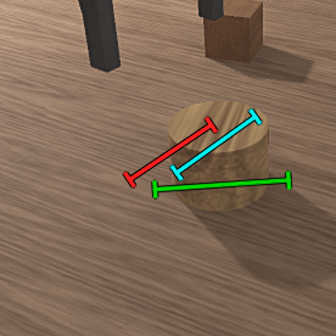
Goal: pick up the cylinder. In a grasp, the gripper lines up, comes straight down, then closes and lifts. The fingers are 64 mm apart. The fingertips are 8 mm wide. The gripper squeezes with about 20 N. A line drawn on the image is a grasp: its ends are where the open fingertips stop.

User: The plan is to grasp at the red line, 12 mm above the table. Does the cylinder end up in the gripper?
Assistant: No.
